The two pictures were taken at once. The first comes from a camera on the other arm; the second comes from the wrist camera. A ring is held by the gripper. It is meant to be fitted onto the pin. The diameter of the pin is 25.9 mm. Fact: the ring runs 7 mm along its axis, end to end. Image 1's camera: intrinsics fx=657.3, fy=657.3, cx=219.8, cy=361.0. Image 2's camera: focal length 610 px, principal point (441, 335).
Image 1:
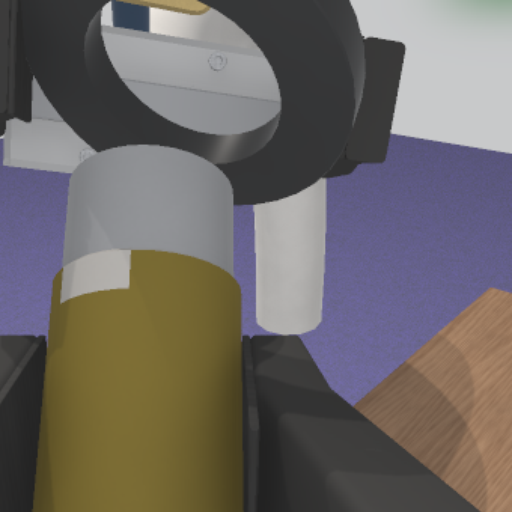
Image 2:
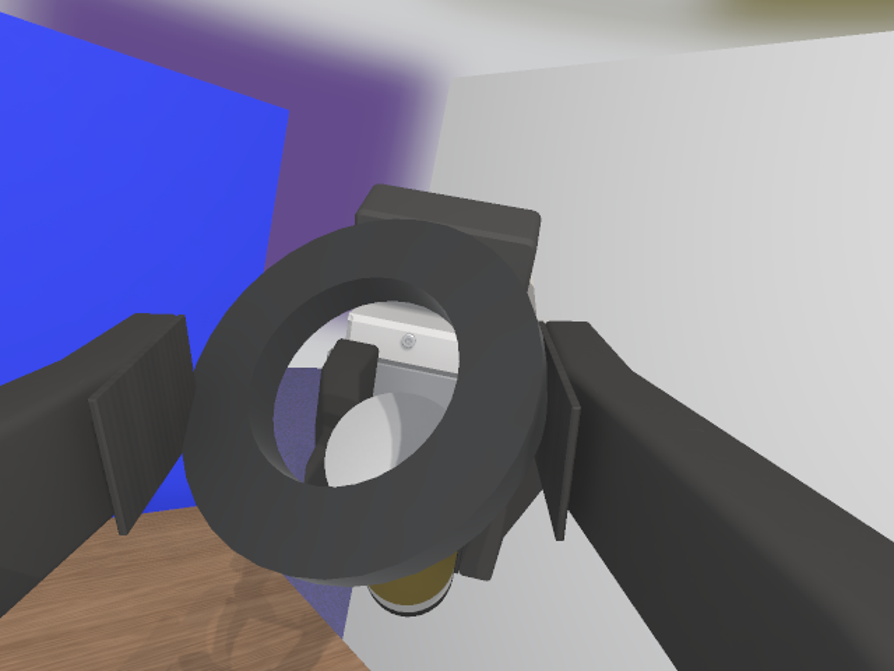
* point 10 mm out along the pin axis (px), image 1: (153, 142)
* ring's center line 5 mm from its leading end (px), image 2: (355, 379)
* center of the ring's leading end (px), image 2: (368, 392)
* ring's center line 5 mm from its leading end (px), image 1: (191, 67)
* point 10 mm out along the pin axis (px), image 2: (394, 435)

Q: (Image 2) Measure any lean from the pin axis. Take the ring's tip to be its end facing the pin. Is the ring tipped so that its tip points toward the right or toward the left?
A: Its tip points toward the right.

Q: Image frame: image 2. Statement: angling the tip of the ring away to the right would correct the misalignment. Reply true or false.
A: false
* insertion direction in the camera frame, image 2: [-0.02, 0.52, 0.85]

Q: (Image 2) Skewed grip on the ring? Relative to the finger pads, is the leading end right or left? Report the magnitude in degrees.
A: right, 18.6 degrees
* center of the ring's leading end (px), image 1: (181, 88)

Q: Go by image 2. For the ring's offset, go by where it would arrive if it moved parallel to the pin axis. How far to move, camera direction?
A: 4 mm toward the camera.

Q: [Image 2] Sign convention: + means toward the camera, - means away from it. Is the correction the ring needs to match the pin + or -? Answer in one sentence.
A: The correction is +.
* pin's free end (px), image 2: (396, 456)
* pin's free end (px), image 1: (151, 195)
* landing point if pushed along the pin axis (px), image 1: (179, 185)
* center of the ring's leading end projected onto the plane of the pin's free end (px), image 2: (376, 437)
